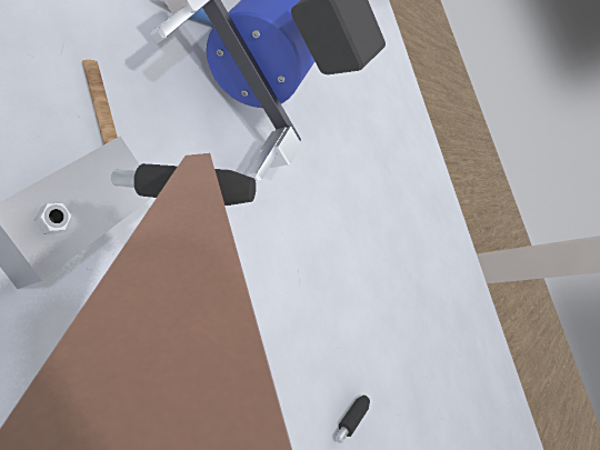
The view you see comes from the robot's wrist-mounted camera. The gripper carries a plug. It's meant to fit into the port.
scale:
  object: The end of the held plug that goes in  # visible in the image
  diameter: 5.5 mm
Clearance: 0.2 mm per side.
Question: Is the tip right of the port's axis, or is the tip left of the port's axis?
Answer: Right

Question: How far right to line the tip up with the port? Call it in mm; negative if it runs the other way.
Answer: -2.8
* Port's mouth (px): (56, 216)
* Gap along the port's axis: 43.4 mm
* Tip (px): (114, 177)

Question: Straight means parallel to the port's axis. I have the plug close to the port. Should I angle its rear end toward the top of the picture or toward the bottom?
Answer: Top

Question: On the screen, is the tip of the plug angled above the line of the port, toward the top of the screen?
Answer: Yes
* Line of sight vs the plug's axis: 53°
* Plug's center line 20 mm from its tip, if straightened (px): (146, 156)
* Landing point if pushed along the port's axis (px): (64, 209)
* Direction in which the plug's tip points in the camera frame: [-0.91, -0.09, 0.39]
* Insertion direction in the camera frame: [-0.64, 0.28, 0.72]

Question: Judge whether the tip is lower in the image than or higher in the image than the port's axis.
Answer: Higher

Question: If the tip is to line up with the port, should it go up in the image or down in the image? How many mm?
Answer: 3.3 mm down

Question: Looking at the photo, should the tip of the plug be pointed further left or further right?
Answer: It should be pointed further right.
